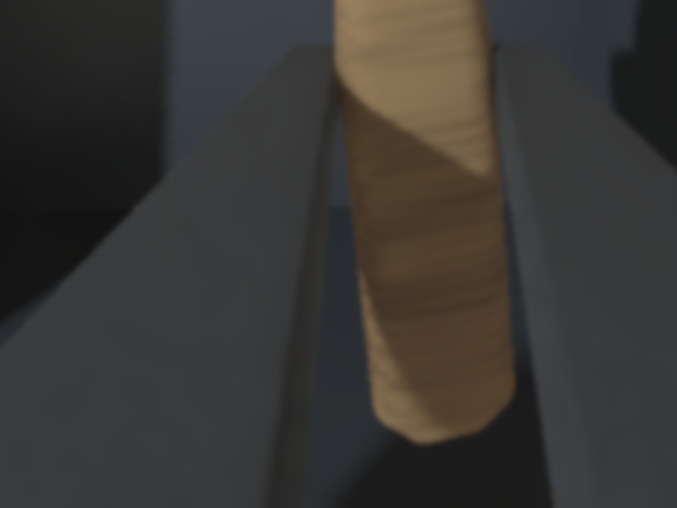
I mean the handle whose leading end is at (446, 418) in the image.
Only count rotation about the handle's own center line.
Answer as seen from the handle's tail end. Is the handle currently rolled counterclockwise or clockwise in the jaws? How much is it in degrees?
11° counterclockwise

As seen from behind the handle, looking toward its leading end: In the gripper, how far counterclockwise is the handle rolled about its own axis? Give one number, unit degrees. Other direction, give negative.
11

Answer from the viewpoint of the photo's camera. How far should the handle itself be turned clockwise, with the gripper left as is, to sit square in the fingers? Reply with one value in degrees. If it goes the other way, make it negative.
11
